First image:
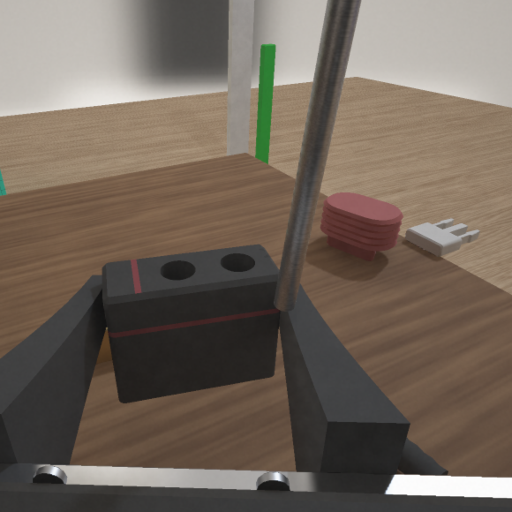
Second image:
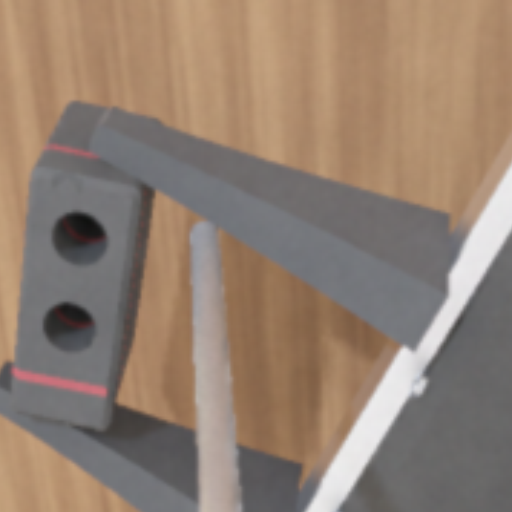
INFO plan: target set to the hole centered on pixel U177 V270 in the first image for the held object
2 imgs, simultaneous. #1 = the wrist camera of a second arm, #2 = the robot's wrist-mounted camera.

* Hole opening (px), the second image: (69, 327)
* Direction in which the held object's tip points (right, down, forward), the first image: [-0.04, 0.81, 0.59]
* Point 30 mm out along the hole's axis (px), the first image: (172, 165)
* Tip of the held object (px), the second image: (204, 235)
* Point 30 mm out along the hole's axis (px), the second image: (40, 406)
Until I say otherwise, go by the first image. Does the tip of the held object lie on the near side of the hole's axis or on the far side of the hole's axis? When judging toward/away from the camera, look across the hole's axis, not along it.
Near side
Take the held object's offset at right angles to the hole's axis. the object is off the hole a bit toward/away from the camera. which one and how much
toward, 15 mm
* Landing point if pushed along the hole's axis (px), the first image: (284, 305)
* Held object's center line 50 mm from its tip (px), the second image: (212, 364)
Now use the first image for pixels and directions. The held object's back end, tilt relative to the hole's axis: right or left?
Right
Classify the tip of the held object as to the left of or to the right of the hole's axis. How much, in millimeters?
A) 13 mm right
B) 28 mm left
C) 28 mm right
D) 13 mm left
C
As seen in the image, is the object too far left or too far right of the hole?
Too far right
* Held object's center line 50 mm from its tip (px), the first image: (325, 95)
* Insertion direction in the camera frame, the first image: [0.01, 0.86, 0.50]
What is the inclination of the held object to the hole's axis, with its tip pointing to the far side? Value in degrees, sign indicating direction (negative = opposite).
5.6
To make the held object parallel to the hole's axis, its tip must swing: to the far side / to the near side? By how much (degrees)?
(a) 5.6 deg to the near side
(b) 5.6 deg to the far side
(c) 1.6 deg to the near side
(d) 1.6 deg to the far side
a
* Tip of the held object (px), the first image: (284, 304)
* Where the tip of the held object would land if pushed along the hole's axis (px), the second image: (205, 234)
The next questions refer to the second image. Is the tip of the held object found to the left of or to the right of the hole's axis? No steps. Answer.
Right
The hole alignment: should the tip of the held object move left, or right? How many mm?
Left, 18 mm
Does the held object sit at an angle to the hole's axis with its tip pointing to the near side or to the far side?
Far side
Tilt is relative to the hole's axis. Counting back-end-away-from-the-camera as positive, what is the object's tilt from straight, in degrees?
-2.5 degrees
